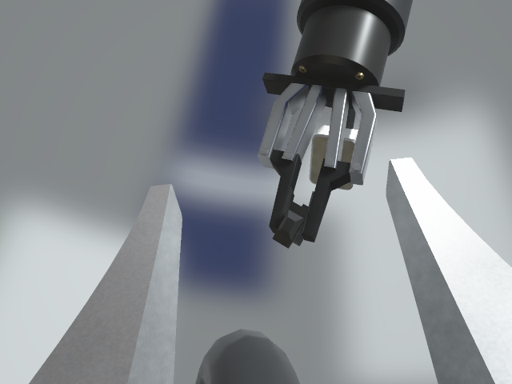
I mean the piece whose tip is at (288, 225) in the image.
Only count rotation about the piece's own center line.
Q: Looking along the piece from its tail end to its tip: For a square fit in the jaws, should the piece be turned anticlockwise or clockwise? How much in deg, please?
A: clockwise, 18°

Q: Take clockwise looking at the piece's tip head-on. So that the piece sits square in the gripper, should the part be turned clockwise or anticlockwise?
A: anticlockwise
